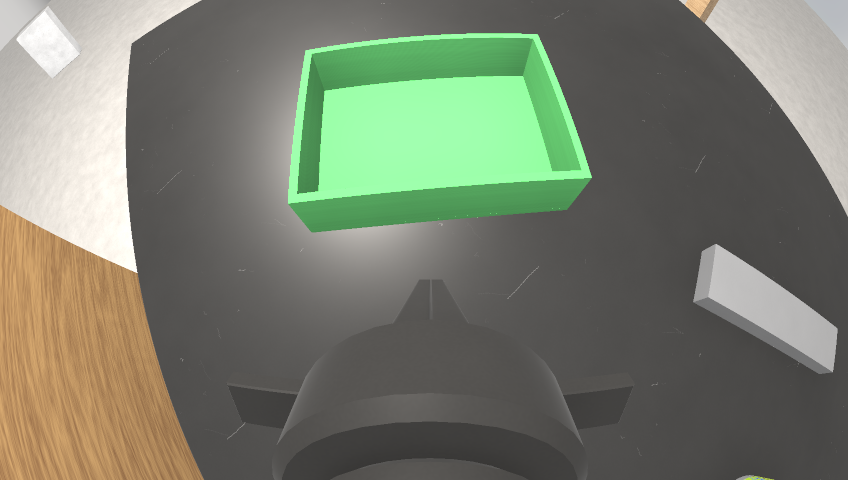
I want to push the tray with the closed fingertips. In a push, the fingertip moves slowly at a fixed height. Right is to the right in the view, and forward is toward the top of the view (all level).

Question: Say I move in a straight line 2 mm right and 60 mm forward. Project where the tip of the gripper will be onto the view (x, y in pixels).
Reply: [434, 169]

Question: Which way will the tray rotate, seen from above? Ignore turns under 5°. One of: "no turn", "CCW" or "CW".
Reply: no turn

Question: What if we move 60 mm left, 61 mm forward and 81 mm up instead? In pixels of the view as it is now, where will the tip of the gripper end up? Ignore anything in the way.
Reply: [245, 53]
